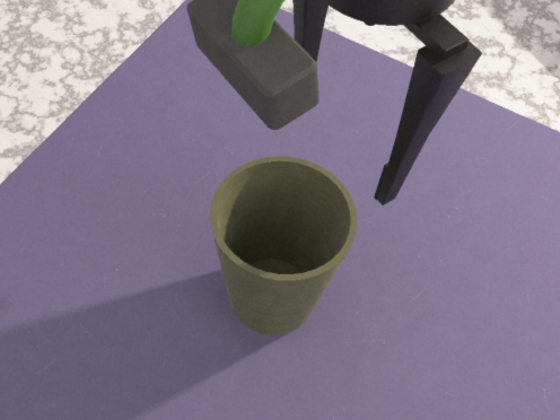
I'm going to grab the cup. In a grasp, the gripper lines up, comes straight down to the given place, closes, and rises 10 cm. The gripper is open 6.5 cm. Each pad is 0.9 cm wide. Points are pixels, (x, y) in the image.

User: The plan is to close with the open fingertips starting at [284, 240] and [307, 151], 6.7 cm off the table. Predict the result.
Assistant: It's held firmly, and lifts cleanly.
